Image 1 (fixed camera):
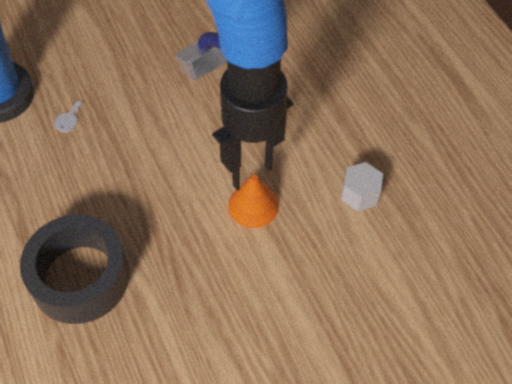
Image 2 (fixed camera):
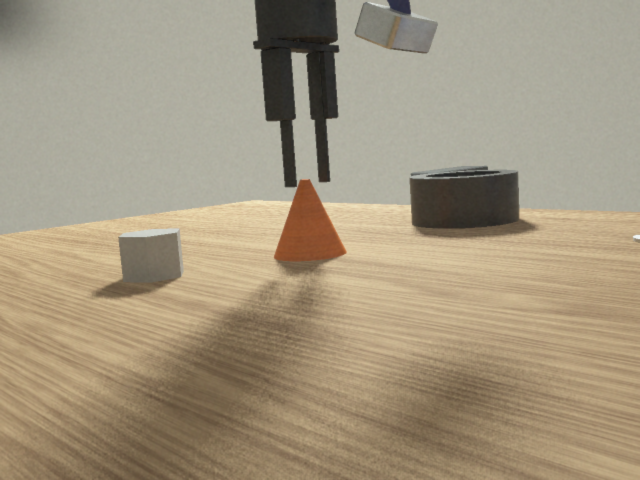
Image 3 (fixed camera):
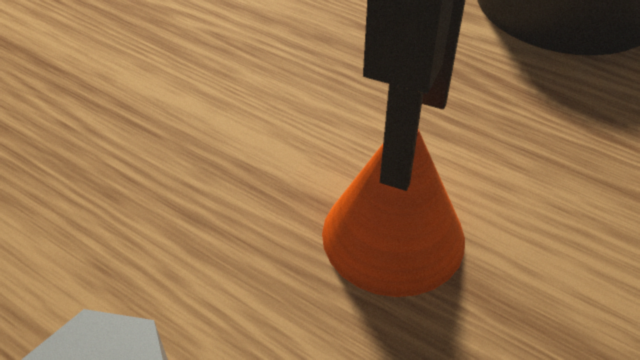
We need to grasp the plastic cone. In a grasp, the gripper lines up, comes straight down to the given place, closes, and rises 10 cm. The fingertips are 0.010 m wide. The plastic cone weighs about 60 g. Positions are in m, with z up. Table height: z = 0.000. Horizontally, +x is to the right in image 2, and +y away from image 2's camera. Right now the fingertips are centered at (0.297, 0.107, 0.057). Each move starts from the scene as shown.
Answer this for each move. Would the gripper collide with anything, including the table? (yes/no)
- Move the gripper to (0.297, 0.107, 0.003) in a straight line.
yes
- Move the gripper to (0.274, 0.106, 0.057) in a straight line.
no
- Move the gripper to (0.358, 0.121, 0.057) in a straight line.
no
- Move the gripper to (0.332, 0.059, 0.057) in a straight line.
no
